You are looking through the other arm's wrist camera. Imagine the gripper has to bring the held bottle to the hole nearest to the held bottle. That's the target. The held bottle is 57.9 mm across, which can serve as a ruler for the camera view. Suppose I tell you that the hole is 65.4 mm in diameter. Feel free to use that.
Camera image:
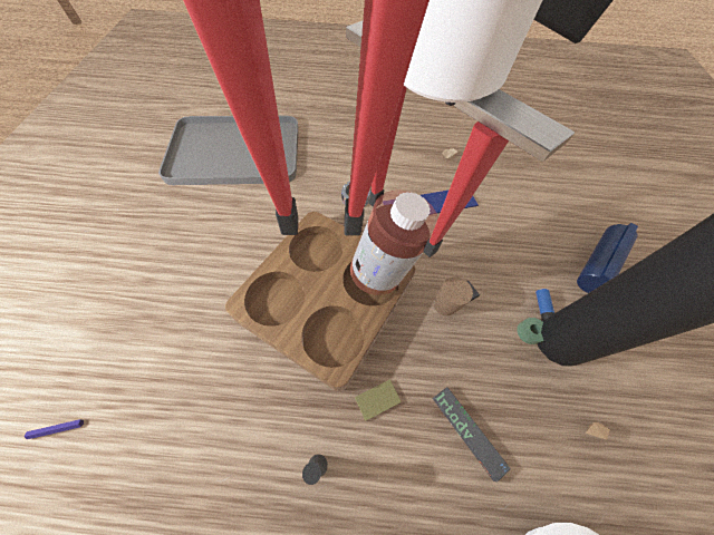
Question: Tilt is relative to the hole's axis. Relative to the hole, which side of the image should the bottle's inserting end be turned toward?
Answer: Right
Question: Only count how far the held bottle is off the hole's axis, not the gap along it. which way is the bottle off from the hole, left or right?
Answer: right
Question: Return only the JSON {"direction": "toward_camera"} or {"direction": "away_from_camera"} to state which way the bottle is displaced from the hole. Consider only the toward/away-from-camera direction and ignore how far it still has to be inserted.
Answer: {"direction": "away_from_camera"}
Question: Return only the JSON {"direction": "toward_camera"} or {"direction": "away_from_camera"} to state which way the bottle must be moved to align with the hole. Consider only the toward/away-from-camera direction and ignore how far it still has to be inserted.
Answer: {"direction": "toward_camera"}
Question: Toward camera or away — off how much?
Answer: 5.6 mm away from the camera.
